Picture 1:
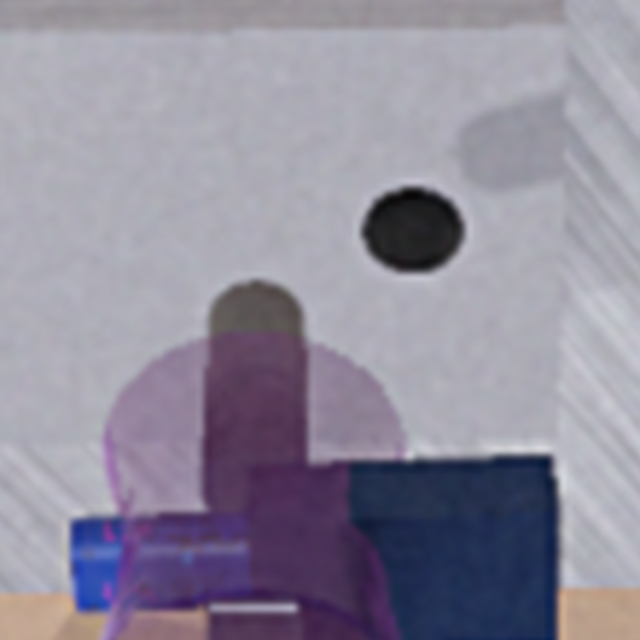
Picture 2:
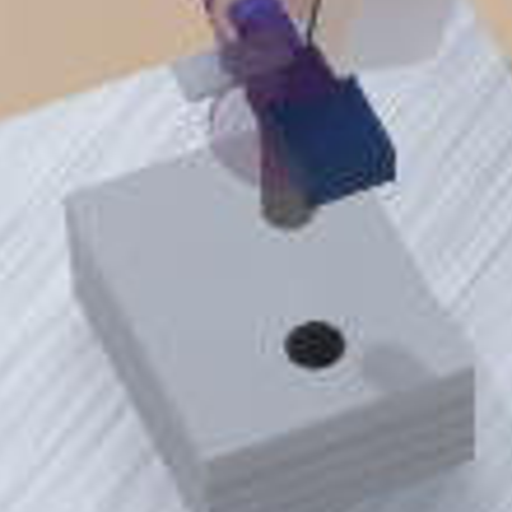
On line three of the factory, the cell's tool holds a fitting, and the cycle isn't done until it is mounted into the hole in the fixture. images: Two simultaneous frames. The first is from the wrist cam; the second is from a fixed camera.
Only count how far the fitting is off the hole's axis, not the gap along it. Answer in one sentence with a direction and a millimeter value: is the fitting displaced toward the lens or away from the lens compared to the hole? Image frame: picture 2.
It is displaced 8.8 mm away from the lens.

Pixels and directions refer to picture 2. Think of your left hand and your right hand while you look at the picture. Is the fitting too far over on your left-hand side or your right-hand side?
It's too far over on the left-hand side.

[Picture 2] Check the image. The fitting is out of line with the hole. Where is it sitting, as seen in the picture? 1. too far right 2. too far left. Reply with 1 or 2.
2

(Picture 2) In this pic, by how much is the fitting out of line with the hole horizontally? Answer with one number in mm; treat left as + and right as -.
+2.1 mm

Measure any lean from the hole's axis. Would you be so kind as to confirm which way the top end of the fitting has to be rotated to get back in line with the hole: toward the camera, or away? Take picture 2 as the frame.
Away

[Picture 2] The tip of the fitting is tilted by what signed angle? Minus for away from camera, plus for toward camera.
-2°
